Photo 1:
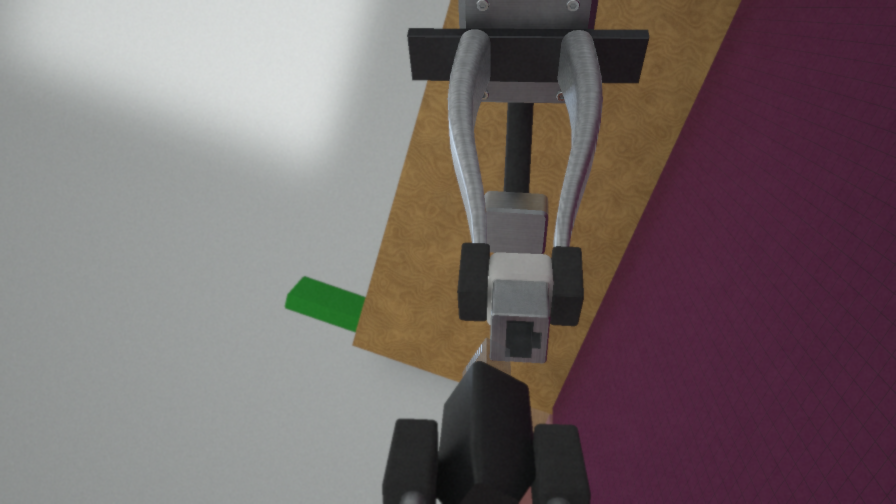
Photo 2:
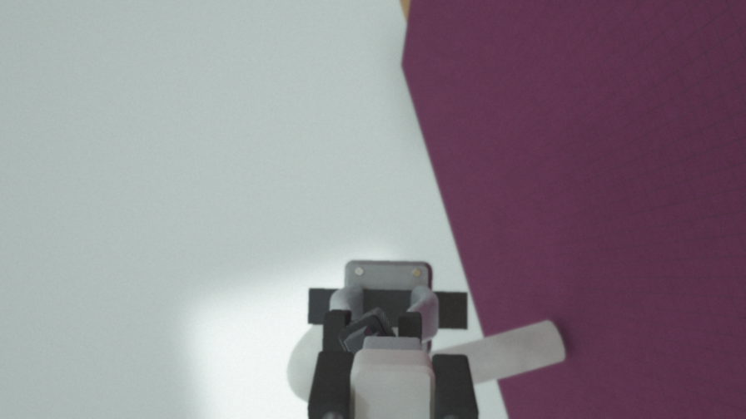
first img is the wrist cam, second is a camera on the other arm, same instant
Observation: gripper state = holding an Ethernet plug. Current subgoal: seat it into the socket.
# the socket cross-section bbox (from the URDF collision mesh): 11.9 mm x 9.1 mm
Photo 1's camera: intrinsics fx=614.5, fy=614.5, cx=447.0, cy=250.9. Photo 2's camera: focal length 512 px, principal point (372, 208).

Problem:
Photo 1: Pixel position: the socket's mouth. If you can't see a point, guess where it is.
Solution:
(519, 339)
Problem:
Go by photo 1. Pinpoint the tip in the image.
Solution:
(486, 359)
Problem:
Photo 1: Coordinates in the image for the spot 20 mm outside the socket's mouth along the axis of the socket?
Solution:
(519, 393)
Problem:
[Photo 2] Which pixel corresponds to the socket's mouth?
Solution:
(391, 365)
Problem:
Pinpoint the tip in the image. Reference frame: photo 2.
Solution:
(363, 354)
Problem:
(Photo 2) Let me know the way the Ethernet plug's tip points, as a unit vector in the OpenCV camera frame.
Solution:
[-0.07, -0.11, -0.99]
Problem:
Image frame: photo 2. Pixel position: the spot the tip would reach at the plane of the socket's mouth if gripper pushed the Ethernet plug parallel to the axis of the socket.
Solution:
(361, 364)
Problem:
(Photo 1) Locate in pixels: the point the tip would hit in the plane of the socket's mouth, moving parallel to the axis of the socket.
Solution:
(487, 337)
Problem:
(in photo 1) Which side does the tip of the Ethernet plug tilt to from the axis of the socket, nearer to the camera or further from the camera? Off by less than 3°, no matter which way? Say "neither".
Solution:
Further
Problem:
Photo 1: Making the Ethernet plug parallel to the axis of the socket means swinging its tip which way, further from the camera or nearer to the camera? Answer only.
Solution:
Nearer
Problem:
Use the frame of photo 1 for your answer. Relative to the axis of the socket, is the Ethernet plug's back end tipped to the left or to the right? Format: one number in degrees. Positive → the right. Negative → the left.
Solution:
2
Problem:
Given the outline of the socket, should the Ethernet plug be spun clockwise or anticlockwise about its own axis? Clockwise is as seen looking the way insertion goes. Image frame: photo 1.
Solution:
Anticlockwise
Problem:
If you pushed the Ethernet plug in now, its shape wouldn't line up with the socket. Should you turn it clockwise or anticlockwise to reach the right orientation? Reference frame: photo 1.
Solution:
Turn it anticlockwise.
